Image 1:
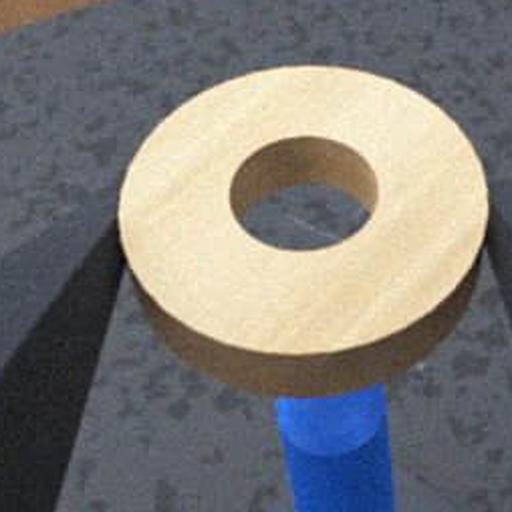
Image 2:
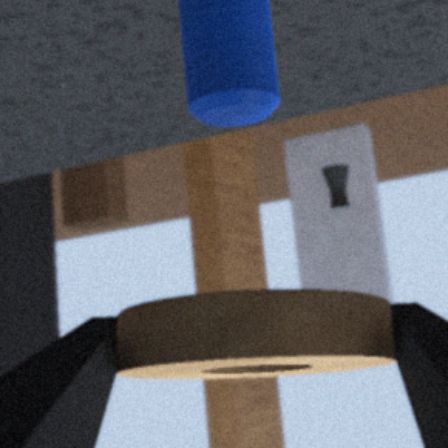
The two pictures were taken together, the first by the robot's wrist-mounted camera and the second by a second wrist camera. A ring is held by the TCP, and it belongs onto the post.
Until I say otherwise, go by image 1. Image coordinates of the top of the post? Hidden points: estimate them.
[329, 397]
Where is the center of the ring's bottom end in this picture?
[306, 238]
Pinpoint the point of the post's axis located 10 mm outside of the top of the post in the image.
[323, 352]
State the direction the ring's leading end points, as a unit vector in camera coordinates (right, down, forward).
[0.01, 0.76, 0.65]
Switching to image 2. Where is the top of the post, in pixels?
[235, 115]
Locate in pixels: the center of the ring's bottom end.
[255, 311]
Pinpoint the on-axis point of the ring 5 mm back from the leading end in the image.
[256, 344]
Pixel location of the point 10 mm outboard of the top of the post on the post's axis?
[241, 175]
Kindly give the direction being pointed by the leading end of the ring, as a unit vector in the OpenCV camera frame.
[-0.05, -0.96, 0.29]
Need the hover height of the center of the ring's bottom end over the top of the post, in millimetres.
31.8 mm
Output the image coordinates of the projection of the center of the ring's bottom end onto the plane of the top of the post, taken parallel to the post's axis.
[235, 115]
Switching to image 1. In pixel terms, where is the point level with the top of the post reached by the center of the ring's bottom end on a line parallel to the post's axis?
[329, 398]
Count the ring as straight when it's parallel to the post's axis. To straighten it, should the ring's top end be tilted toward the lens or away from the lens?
Away from the lens, 5 degrees.
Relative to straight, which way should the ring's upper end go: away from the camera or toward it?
Its upper end should go away from the camera.
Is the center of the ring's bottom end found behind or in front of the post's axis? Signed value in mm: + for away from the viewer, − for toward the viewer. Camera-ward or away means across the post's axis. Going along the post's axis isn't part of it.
-0.2
